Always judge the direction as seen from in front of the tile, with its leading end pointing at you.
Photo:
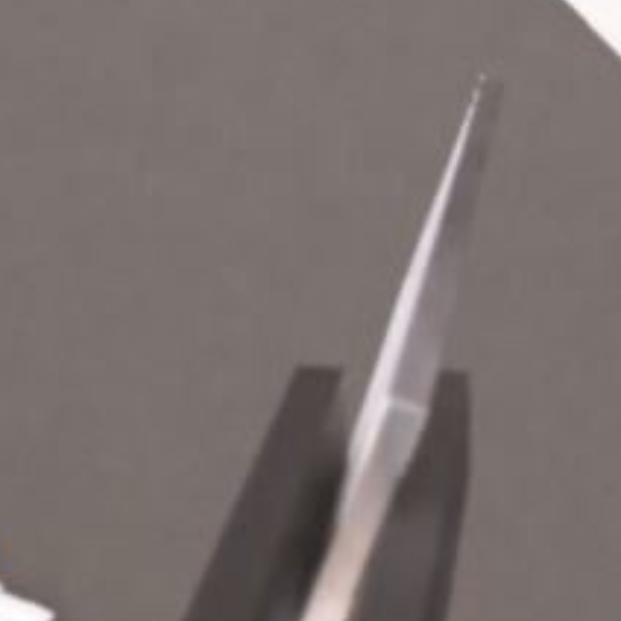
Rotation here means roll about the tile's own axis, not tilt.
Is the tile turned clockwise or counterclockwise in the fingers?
counterclockwise

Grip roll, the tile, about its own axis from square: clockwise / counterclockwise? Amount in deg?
counterclockwise, 20°
